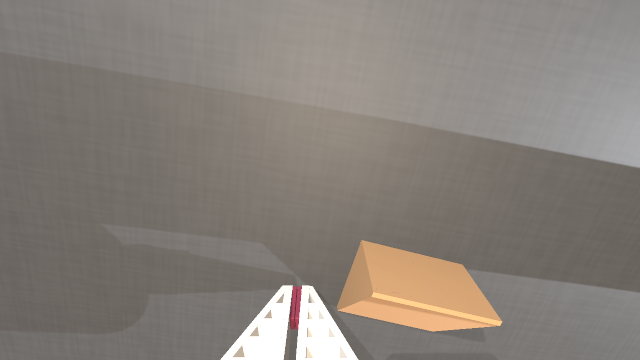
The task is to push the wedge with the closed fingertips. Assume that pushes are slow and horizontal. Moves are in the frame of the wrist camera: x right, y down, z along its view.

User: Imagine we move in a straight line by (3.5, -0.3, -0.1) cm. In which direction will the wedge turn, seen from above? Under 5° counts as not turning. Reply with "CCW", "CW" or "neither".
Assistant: neither

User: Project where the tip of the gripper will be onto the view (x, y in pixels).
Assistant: (375, 285)

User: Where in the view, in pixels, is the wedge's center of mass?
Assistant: (408, 294)
